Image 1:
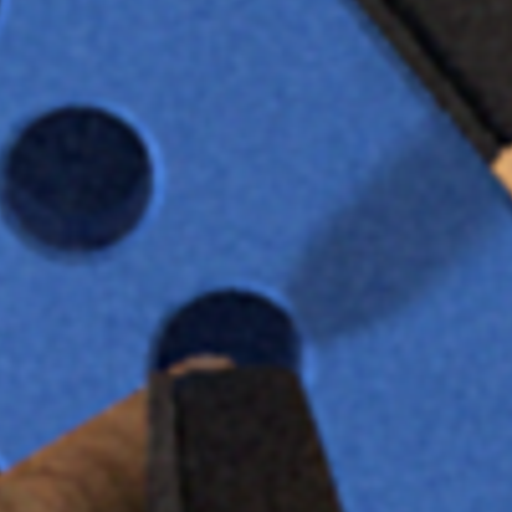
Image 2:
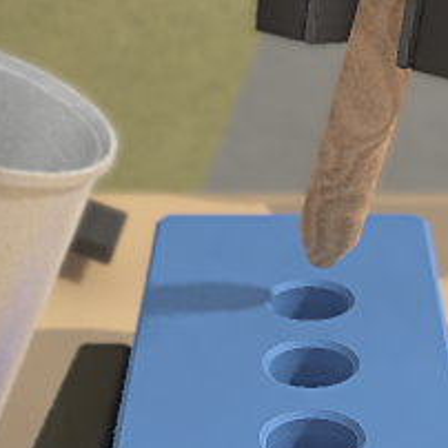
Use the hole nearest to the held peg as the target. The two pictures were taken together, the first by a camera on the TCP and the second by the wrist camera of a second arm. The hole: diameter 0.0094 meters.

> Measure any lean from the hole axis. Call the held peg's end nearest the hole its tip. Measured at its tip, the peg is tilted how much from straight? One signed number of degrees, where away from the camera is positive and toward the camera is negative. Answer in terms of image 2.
+14°
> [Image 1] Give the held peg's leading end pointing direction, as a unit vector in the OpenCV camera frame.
[0.30, -0.22, 0.93]
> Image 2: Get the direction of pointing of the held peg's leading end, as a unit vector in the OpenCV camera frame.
[-0.21, 0.69, 0.69]
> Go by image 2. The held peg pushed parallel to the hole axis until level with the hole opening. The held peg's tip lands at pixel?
(319, 296)
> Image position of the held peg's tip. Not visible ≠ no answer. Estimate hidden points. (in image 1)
(228, 402)
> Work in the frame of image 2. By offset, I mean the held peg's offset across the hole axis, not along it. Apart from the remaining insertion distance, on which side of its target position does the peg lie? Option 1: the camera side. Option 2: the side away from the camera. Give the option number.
2
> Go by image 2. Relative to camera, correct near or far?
Near
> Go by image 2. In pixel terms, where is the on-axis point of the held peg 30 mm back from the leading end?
(384, 41)
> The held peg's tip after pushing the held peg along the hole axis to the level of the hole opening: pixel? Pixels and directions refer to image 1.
(224, 384)
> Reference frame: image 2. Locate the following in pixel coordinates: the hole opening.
(309, 299)
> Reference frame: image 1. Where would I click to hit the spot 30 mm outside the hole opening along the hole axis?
(260, 490)
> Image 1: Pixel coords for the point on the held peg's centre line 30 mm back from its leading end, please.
(81, 502)
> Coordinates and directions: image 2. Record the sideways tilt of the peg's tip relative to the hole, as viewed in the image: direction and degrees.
Left, 12°
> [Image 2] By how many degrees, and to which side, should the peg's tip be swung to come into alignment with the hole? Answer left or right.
12 degrees, right
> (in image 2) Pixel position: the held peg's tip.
(320, 259)
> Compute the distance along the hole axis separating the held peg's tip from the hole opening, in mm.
4.9 mm
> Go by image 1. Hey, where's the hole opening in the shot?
(231, 362)
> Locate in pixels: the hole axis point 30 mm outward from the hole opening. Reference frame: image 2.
(311, 52)
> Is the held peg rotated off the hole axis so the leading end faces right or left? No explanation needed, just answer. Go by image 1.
Right
